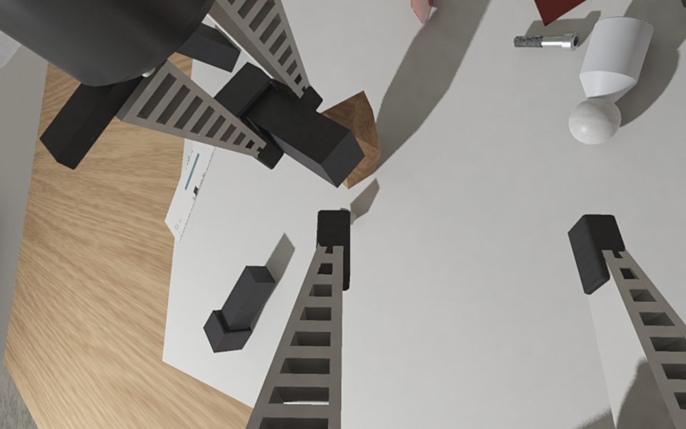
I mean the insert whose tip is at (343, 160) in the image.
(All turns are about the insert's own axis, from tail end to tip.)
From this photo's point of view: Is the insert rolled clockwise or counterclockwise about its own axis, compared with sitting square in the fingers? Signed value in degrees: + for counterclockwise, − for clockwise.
-7
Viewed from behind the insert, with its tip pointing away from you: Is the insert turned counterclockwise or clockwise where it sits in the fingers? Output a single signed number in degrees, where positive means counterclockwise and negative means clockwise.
7
